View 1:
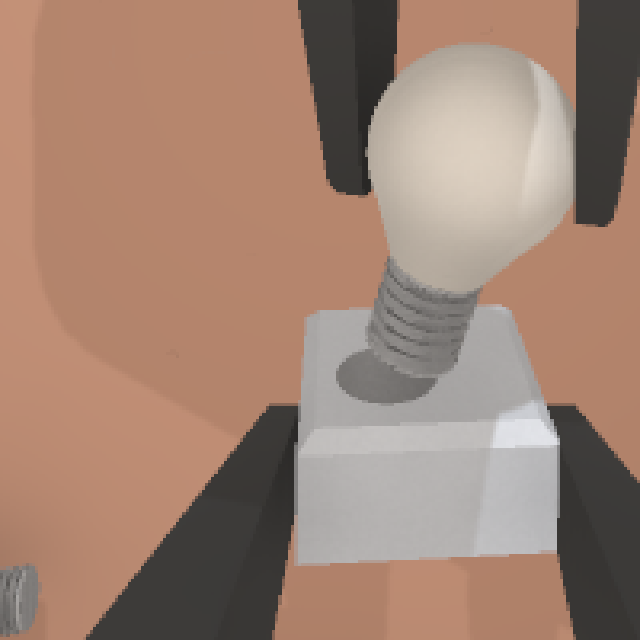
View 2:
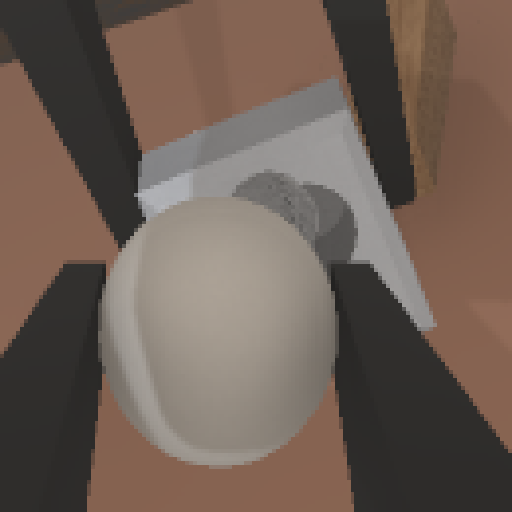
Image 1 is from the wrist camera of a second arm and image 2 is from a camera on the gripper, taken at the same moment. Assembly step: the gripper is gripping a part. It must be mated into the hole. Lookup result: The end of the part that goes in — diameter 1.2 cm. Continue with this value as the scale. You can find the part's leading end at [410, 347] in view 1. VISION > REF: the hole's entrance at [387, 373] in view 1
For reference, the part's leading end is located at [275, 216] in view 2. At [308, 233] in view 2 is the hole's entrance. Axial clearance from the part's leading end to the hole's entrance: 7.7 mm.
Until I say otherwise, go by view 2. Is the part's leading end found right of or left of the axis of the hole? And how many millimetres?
3.9 mm left
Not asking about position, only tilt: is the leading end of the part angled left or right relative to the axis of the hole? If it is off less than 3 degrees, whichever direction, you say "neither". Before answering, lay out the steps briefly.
Leading end at [275, 216]
30 mm back along its center line: [209, 340]
If it were straight, that would be at [292, 347]
The difference has a component of 81.8 px left
At about 9.82 px/mm, that's 81.8 / 9.82 = 8.3 mm
Its tail end leans asin(8.3 / 30) = 16° that way, so its leading end points right
Final answer: Right
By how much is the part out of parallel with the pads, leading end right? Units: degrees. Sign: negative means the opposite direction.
+16
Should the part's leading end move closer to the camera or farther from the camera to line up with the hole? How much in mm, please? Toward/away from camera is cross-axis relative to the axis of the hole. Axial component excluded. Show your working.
View 2: leading end at [275, 216], hole at [308, 233]
View 1: leading end at [410, 347], hole at [387, 373]
Let g be the gap along the axis, d the offset away from view 2's camera, and s the offset to the right in view 2
s ≈ -3.9 mm
In view 2 it looks -2.7 mm out along the axis: 0.42 g + 0.91 d + 0.03 s = -2.7
In view 1 it looks 2.9 mm out along the axis: 0.86 g + 0.51 d + 0.09 s = 2.9
Solving: g = 7.5 mm, d = -6.3 mm
Final answer: 6.3 mm farther
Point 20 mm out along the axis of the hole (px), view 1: [388, 227]
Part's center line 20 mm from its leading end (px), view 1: [457, 202]
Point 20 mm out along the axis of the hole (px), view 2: [323, 311]
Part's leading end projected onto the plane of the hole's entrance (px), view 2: [271, 191]
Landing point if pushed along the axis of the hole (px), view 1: [409, 405]
